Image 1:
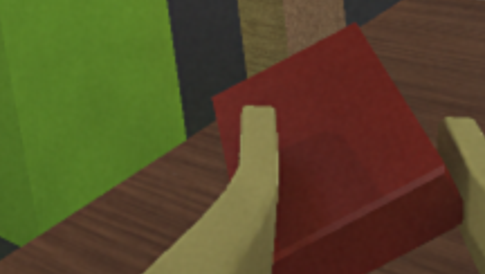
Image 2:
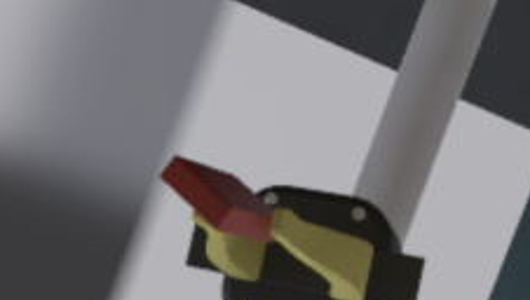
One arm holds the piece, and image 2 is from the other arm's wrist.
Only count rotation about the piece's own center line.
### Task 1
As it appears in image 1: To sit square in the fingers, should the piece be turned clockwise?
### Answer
Yes
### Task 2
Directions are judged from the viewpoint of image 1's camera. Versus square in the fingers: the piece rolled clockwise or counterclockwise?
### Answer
Counterclockwise
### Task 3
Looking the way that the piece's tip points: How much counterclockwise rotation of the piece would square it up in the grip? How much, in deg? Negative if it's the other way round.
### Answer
-30
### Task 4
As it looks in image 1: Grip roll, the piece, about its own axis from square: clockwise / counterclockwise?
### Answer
Counterclockwise
